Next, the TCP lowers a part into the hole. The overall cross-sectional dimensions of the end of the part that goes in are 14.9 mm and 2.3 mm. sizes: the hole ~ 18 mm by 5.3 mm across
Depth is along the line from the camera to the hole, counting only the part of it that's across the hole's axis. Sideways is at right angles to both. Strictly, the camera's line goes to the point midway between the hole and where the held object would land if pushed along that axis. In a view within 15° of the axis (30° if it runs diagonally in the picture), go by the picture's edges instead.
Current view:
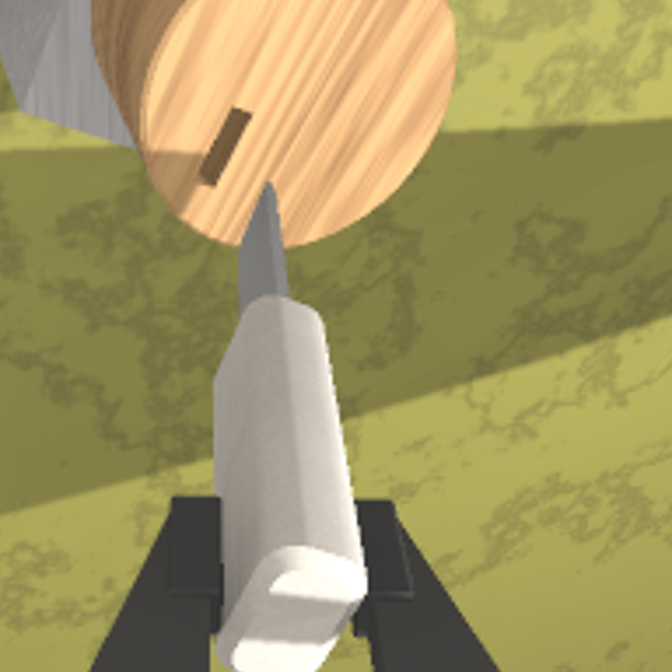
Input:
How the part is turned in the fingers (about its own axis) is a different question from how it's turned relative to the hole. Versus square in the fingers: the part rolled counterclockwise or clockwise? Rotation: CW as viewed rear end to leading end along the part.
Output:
Clockwise
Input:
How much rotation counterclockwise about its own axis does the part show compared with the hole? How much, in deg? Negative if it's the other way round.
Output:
+4
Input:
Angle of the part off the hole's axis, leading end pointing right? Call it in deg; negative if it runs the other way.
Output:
+9
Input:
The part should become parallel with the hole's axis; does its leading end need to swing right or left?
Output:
Left
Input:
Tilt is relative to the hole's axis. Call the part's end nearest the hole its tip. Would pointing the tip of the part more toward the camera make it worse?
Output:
No
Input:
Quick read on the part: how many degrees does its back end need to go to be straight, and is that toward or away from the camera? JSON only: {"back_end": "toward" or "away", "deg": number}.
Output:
{"back_end": "away", "deg": 19}
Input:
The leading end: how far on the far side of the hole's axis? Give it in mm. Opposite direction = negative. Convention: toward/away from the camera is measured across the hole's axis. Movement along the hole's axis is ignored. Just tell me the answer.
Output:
+6.7
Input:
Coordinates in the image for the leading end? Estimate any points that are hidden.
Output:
(255, 213)
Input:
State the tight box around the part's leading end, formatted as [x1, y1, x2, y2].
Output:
[239, 180, 271, 244]
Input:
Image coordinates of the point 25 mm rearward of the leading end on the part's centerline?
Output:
(259, 263)
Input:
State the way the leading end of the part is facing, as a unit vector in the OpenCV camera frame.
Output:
[0.00, -0.64, 0.77]
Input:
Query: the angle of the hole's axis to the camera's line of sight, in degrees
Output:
35
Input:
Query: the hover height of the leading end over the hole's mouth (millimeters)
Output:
15.3
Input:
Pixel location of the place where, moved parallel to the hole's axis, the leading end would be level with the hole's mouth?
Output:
(233, 173)
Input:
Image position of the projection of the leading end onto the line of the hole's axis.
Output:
(245, 188)
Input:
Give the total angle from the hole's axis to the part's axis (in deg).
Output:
21
